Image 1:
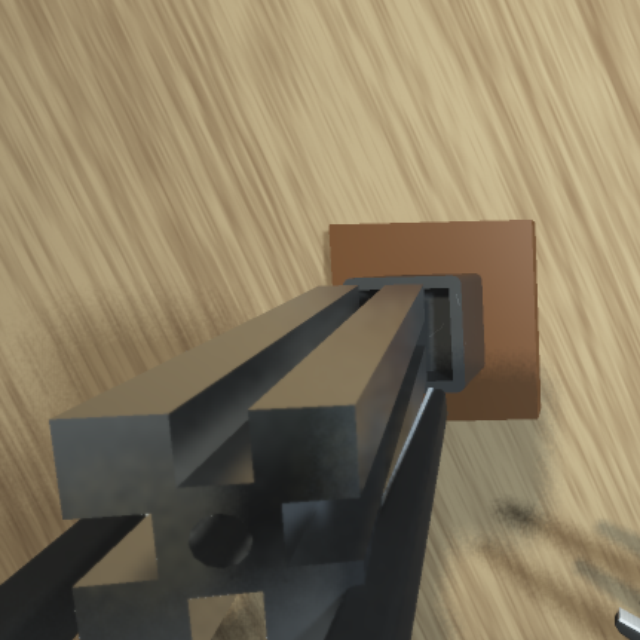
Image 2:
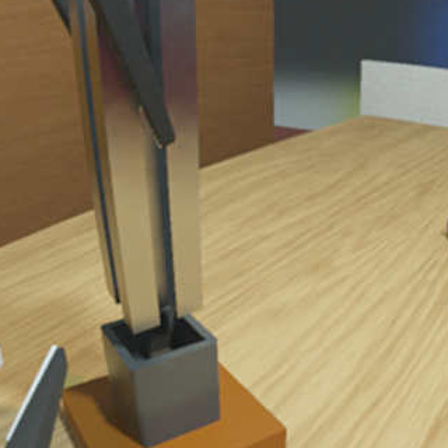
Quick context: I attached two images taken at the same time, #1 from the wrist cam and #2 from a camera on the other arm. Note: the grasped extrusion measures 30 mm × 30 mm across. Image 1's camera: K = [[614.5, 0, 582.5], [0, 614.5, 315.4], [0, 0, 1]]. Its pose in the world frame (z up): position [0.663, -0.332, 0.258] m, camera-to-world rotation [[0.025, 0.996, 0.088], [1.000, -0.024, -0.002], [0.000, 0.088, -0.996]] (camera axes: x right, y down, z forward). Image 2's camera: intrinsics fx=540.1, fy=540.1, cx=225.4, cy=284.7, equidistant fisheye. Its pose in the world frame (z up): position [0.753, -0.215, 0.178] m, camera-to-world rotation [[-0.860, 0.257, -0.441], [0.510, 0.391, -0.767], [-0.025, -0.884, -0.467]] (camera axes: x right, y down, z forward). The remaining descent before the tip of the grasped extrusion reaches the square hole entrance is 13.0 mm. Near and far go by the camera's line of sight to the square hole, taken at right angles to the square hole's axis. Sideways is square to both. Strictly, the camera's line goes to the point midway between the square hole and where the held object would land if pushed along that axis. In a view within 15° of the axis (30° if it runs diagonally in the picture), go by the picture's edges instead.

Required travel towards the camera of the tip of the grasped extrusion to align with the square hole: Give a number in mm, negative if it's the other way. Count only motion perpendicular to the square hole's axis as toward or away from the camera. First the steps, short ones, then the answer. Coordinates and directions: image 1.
Image 1: leading end at [374, 334], square hole at [404, 335]
Image 2: leading end at [153, 299], square hole at [156, 333]
Let g be the gap along the axis, d the offset away from image 1's camera, and s the offset downward in image 1
s ≈ -3.9 mm
In image 1 it looks 7.8 mm out along the axis: 0.3 g + 0.95 d + 0.03 s = 7.8
In image 2 it looks 14.0 mm out along the axis: 0.84 g + 0.41 d - 0.35 s = 14.0
Solving: g = 13.0 mm, d = 4.2 mm
Final answer: 4.2
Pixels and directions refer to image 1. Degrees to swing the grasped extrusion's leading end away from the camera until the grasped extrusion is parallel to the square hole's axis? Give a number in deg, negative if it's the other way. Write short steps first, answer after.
Leading end at [374, 334]
50 mm back along its center line: [343, 375]
If it were straight, that would be at [298, 360]
The difference has a component of 33.0 px closer to the camera
At about 4.39 px/mm, that's 33.0 / 4.39 = 7.5 mm
Its rear end leans asin(7.5 / 50) = 9° that way, so its leading end points farther from the camera
Final answer: -9
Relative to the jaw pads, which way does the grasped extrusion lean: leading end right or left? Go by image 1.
Left
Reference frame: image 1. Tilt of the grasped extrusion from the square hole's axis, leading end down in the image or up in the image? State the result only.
Up
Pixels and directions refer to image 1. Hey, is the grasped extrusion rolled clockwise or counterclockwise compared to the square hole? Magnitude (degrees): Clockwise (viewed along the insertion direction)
Clockwise, 1°
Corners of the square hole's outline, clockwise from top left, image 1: [355, 290], [449, 287], [453, 380], [360, 383]
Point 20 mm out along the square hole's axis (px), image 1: [384, 344]
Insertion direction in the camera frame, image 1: [0.00, -0.09, 1.00]
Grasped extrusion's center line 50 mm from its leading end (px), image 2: [142, 192]
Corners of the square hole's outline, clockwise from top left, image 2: [109, 327], [173, 307], [206, 339], [136, 363]
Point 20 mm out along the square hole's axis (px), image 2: [152, 290]
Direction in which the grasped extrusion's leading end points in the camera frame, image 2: [0.00, 0.77, 0.64]
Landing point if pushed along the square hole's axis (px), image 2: [156, 326]
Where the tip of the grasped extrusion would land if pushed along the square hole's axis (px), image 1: [387, 329]
